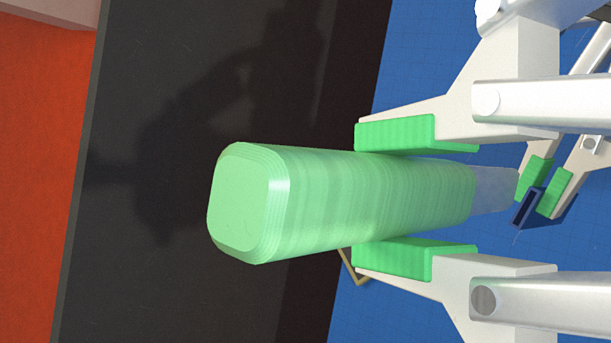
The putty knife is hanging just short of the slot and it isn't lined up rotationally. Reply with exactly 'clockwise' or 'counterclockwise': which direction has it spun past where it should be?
counterclockwise
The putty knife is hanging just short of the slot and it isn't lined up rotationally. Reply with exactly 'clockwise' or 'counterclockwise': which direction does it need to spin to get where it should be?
clockwise
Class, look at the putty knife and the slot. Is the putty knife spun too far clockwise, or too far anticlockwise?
anticlockwise
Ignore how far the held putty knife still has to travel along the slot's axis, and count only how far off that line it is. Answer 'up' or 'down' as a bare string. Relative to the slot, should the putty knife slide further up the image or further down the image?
down
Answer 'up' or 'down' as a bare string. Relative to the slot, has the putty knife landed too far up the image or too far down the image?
up
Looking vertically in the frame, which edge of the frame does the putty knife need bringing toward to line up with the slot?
The bottom edge
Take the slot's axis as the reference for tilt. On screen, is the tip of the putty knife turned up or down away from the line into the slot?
up
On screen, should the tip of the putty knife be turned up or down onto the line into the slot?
down
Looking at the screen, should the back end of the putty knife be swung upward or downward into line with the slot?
upward
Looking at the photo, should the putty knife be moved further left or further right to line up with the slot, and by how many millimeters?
Further left, 4.0 mm
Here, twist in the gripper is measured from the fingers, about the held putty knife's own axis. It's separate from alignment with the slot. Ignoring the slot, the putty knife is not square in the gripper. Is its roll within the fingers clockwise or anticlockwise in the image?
Clockwise
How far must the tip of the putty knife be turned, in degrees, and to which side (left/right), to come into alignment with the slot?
2 degrees, right
